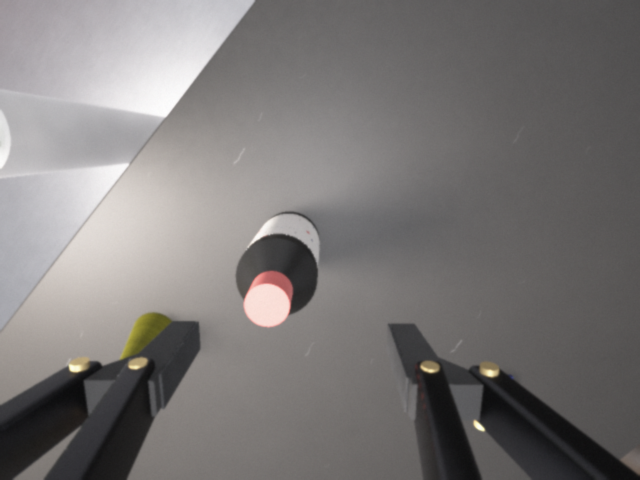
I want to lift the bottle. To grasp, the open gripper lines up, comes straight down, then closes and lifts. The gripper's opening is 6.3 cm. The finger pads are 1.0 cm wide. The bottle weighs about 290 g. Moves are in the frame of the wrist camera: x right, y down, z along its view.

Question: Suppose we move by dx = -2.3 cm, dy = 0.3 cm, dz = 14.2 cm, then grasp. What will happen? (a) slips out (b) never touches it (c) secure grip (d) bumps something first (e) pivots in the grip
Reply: c

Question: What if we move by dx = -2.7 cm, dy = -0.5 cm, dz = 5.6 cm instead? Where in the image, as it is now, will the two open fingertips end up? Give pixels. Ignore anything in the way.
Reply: [177, 297] and [310, 298]

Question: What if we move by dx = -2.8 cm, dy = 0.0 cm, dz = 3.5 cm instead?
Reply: [157, 315] and [307, 316]

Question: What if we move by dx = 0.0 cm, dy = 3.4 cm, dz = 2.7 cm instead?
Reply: [219, 405] and [376, 407]

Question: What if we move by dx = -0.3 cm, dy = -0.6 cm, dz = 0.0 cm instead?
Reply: [189, 316] and [376, 318]
